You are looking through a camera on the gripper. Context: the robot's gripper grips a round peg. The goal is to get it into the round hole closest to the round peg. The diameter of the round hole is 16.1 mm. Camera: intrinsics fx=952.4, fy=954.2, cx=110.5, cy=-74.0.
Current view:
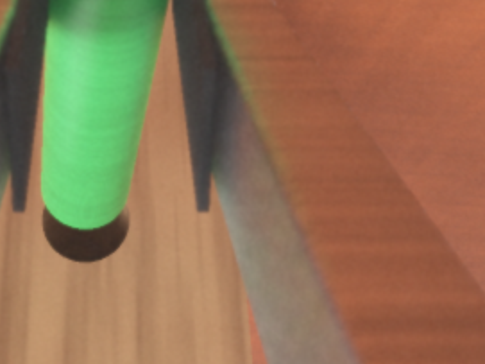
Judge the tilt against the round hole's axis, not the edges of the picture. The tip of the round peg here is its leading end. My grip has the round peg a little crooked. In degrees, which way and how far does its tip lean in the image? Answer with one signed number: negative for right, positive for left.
4°
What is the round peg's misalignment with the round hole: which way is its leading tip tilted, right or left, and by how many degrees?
Left, 4 degrees
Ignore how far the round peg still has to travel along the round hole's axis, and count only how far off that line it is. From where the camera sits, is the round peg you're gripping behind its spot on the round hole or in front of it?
Behind
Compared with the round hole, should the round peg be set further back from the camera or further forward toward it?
Further forward
